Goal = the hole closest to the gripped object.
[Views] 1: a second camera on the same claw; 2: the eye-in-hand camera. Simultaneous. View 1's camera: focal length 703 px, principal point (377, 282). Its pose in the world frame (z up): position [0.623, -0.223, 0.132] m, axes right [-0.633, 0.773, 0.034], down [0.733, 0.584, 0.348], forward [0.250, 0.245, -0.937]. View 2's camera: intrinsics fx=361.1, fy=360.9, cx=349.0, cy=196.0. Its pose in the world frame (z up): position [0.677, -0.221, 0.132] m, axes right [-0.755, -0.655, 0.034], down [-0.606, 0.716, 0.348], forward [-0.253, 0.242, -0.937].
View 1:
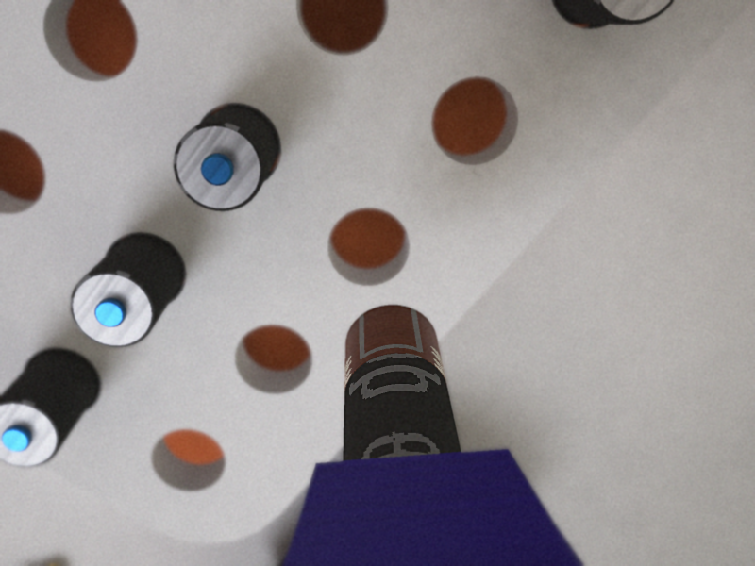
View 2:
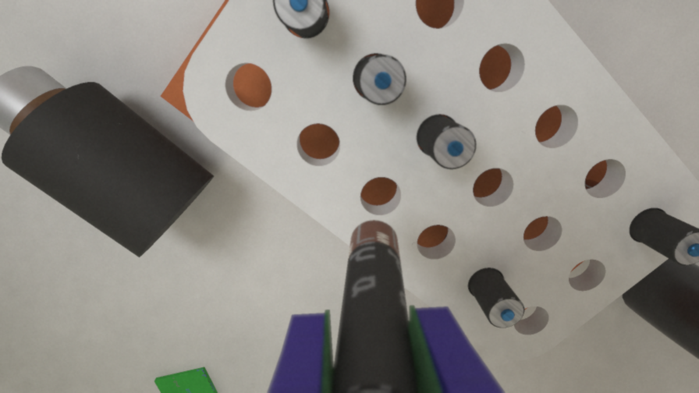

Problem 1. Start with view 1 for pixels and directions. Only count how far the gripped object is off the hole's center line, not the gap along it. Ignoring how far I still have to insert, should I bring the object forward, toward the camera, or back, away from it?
I should bring it forward.

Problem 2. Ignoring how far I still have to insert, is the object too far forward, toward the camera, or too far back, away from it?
It's too far back.

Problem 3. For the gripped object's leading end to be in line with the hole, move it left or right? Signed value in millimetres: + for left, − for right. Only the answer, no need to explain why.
1.6

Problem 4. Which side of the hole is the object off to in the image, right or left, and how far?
Right, 1.6 mm

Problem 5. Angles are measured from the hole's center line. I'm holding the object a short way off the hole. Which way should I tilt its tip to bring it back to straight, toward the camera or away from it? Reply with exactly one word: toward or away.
away

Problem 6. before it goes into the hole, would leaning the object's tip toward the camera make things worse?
yes
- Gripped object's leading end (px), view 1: (391, 343)
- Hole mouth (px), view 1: (368, 247)
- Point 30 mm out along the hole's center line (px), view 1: (375, 336)
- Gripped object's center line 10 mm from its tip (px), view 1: (396, 394)
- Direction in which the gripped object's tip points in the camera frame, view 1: [-0.03, -0.44, 0.90]
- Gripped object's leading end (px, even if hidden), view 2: (374, 240)
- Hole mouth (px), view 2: (380, 196)
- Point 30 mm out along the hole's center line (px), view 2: (397, 247)
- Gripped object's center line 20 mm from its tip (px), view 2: (374, 293)
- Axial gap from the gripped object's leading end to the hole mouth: 23.3 mm
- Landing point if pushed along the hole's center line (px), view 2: (366, 202)
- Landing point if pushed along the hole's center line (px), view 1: (382, 274)
